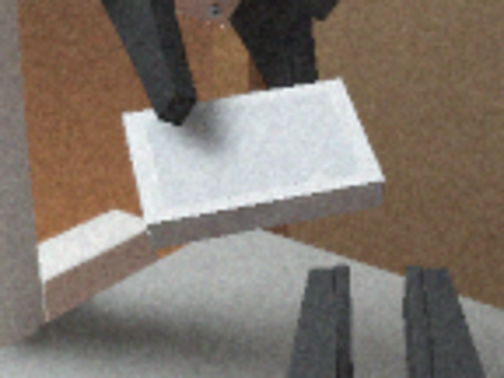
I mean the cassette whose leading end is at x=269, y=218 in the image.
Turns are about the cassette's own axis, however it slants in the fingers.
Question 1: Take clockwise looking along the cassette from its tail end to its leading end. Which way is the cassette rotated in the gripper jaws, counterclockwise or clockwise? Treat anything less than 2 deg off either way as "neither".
clockwise
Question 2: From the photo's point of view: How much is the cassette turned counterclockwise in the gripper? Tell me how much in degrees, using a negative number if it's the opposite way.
30.7
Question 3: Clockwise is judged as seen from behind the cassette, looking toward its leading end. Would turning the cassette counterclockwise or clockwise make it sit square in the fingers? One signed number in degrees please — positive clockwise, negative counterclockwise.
-30.7
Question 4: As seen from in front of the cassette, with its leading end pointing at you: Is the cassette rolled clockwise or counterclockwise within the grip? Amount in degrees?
counterclockwise, 30.7 deg
